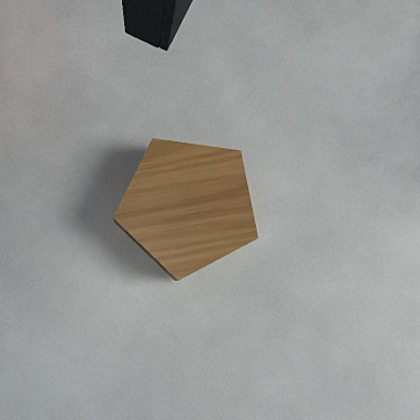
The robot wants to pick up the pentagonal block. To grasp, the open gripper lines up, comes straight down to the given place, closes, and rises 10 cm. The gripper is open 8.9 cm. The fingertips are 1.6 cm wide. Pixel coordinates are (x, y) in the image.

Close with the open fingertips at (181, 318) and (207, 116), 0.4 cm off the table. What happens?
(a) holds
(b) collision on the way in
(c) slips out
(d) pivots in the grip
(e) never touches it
a
